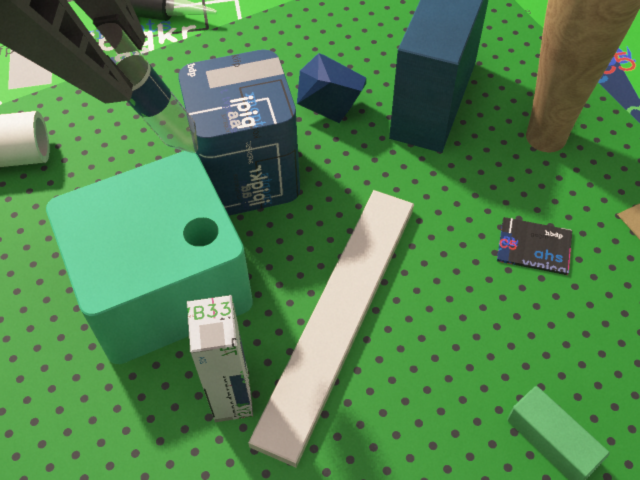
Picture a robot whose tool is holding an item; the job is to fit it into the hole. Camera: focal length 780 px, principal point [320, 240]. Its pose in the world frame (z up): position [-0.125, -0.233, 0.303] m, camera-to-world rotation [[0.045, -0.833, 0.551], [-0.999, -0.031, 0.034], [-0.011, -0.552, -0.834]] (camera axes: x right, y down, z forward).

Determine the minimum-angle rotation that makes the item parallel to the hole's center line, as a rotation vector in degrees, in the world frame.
[17, 7, 0]

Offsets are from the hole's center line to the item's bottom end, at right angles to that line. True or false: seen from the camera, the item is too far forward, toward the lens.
False

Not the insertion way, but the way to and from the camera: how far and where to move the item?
9.1 mm closer to the camera

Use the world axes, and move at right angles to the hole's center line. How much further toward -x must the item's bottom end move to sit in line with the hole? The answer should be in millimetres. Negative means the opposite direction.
10.0

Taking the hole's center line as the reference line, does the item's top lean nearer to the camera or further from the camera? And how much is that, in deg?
1 degree nearer

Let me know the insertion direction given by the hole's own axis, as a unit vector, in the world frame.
[0.00, 0.00, -1.00]

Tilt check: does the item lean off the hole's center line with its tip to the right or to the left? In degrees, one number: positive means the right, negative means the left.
19

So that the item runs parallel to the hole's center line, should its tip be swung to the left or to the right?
Left

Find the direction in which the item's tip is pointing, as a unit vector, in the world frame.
[0.11, -0.30, -0.95]

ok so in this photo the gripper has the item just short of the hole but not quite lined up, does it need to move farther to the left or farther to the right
farther to the left

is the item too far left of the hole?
no

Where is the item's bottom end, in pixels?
[193, 149]

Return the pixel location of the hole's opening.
[200, 231]

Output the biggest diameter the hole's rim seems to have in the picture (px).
36

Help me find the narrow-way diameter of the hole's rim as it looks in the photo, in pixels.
29

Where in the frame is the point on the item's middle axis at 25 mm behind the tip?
[160, 110]

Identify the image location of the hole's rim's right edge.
[218, 227]

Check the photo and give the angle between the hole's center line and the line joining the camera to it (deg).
35

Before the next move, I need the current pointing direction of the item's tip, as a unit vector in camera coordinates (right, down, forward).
[0.31, 0.44, 0.84]

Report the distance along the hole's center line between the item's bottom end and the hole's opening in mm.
39.3 mm

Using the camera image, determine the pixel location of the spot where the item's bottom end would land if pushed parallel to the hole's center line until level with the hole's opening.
[207, 211]
